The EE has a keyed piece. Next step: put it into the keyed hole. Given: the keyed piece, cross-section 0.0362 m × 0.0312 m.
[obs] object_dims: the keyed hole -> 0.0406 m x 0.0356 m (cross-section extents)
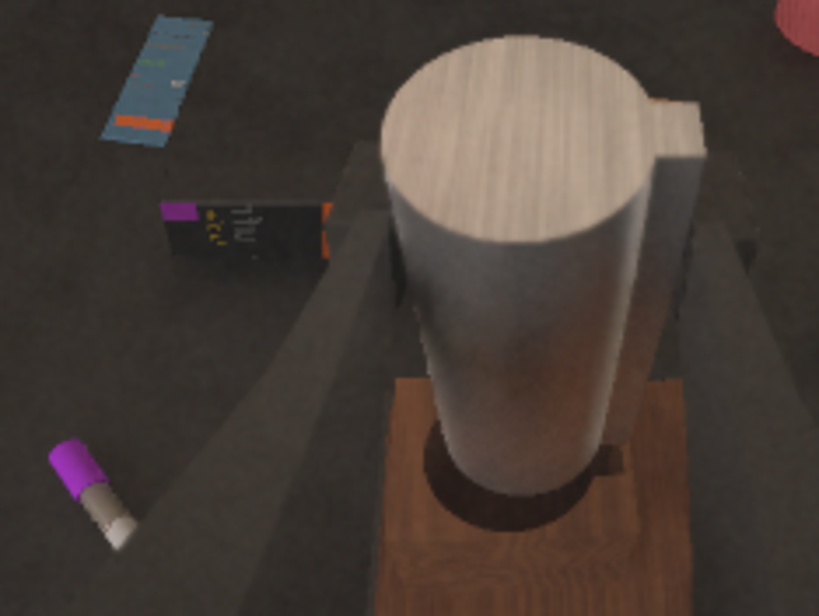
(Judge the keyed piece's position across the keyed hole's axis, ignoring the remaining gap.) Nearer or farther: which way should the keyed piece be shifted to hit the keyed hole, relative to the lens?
Nearer
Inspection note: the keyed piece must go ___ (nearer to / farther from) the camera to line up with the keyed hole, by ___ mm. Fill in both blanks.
Nearer to, 3 mm
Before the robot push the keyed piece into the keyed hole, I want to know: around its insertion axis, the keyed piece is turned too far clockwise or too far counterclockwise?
Too far clockwise
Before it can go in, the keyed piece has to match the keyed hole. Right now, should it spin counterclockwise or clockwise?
counterclockwise
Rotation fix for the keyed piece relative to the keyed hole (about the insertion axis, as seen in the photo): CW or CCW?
CCW
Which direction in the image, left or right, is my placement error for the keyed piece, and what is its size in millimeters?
Right, 3 mm
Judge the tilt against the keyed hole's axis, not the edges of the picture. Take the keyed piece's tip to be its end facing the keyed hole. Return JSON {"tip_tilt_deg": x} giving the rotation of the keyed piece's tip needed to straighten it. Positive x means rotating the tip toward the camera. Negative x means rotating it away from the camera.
{"tip_tilt_deg": 5}
